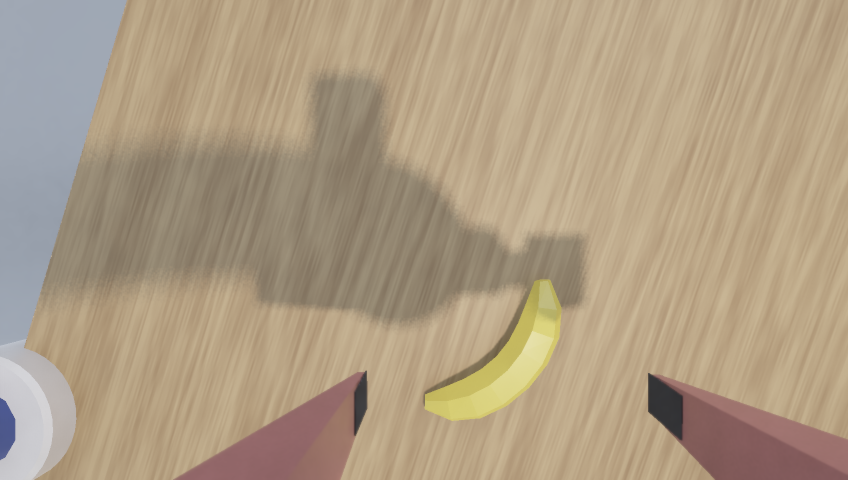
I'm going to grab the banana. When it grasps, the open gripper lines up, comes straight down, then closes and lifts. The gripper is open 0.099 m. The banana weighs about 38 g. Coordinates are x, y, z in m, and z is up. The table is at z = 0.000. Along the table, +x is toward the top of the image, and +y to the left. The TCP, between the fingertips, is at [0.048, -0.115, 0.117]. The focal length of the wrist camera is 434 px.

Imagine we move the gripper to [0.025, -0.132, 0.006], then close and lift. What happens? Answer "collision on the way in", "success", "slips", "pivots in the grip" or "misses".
success

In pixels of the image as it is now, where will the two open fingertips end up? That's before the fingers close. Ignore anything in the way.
[426, 360] and [589, 361]
